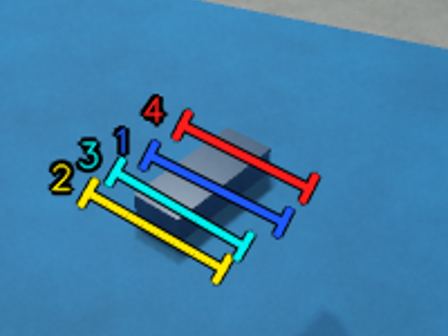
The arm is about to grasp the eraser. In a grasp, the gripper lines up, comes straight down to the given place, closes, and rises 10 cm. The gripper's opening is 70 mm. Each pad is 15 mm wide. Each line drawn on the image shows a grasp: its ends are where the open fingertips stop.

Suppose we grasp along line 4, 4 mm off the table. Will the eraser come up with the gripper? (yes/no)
yes
